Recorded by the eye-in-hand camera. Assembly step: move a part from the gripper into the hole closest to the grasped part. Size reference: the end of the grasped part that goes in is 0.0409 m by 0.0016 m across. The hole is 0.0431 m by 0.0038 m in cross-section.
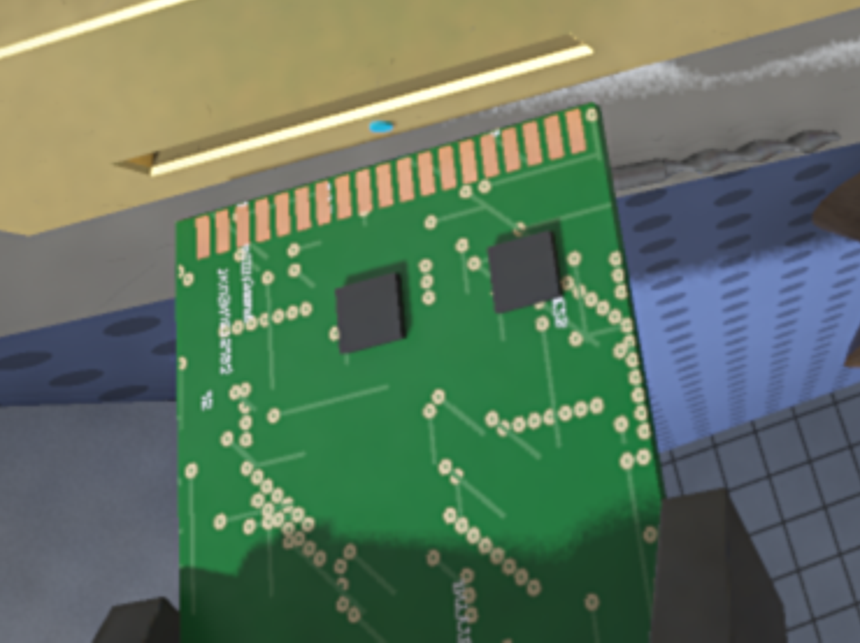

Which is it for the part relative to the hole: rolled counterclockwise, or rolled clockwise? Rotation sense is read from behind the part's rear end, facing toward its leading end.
clockwise

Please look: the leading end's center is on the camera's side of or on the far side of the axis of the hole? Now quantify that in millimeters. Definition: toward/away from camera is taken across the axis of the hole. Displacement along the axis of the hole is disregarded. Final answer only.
4.6 mm to the far side

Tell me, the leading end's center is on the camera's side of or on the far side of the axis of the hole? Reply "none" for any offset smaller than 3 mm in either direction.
far side

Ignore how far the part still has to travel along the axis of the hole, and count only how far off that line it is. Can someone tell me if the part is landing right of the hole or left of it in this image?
It's landing right of it.

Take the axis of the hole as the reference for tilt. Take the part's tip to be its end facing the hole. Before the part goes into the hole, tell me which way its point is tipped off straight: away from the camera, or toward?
Toward

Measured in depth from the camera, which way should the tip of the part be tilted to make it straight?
Away from the camera
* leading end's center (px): (382, 163)
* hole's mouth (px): (346, 109)
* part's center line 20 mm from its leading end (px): (403, 401)
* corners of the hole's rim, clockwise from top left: (119, 164), (566, 37), (585, 51), (151, 173)
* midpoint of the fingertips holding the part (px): (445, 607)
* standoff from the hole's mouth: 3.6 mm
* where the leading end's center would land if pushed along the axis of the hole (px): (382, 125)
